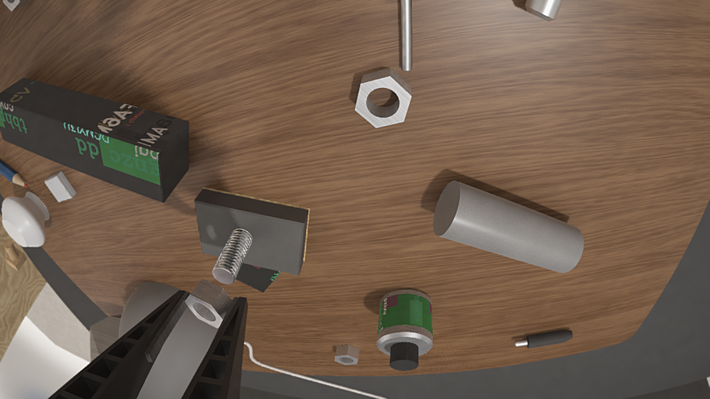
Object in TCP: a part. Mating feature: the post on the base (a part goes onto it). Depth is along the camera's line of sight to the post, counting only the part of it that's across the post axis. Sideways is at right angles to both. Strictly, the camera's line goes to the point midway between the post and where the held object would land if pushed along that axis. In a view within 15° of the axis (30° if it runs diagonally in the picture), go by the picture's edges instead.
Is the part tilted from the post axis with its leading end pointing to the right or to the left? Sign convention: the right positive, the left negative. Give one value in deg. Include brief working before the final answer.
Leading end at (215, 295)
10 mm back along its center line: (204, 311)
If it were straight, that would be at (208, 312)
The difference has a component of 4.0 px to the left
At about 2.26 px/mm, that's 4.0 / 2.26 = 1.8 mm
Its rear end leans asin(1.8 / 10) = 10° that way, so its leading end points to the right
=> 10
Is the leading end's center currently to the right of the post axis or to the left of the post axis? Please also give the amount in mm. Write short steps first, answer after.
Leading end at (215, 295), post at (223, 276)
Gap along the axis ≈ 10.7 mm
Pushed straight on, it lands at (223, 279)
Its miss has a component of 1.7 px to the right
Scale that way ≈ 2.1 px/mm
Offset = 1.7 / 2.1 = 0.8 mm
=> Right, 0.8 mm
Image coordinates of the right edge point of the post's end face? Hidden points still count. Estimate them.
(233, 281)
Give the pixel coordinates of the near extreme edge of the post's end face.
(226, 269)
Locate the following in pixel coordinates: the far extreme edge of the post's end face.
(220, 282)
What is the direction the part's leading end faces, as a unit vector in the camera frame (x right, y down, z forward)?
[0.29, -0.54, 0.79]
